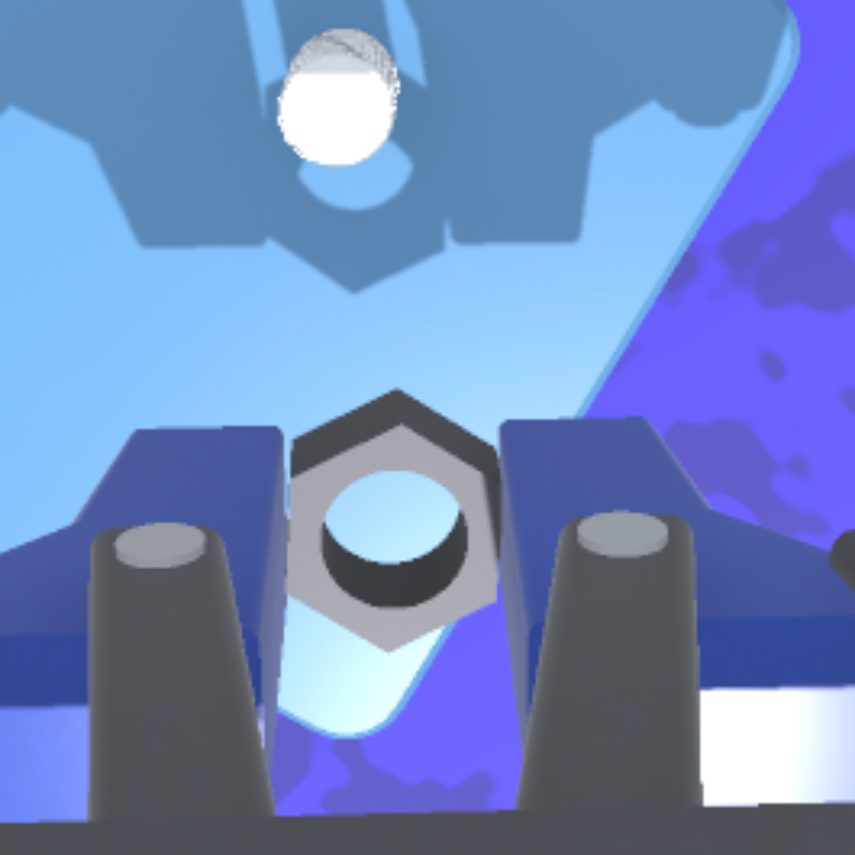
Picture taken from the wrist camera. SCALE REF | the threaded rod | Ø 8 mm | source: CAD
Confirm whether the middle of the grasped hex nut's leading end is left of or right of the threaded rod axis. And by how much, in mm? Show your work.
Leading end at (390, 497), threaded rod at (336, 110)
Gap along the axis ≈ 11.6 mm
Pushed straight on, it lands at (392, 441)
Its miss has a component of 54.9 px right
Scale that way ≈ 14.84 px/mm
Offset = 54.9 / 14.84 = 3.7 mm
Answer: right, 3.7 mm

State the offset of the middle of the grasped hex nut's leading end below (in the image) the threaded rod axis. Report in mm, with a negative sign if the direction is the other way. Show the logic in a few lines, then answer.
Leading end at (390, 497), threaded rod at (336, 110)
Gap along the axis ≈ 11.6 mm
Pushed straight on, it lands at (392, 441)
Its miss has a component of 330.7 px down in the image
Scale that way ≈ 14.47 px/mm
Offset = 330.7 / 14.47 = 22.9 mm
Answer: 22.9
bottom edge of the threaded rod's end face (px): (337, 167)
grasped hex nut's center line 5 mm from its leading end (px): (393, 528)
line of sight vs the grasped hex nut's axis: 22 deg
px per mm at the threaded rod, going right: 15.0
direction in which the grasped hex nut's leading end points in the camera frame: [-0.04, -0.23, 0.97]
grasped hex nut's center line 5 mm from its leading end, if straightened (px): (389, 523)
